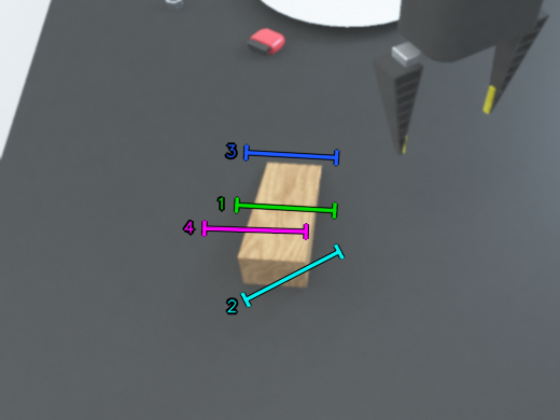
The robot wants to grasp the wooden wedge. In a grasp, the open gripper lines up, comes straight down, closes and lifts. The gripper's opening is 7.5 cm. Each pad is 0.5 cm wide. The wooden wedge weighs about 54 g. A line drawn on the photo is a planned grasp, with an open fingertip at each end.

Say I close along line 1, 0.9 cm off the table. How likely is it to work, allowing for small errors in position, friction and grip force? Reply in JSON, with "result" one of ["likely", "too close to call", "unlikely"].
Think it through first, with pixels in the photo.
Open fingertips: [236, 205] and [334, 210]
Way in: clear.
The fingers overlap it by 0.8 cm from their tips.
Width at the pads: 4.3 cm
Once gripped, the pads press on it head-on.
Weight: about 54 g
Center of mass: [282, 229], 2.2 cm horizontally from the middle of where it's gripped
The pads can hold that.
Answer: {"result": "likely"}
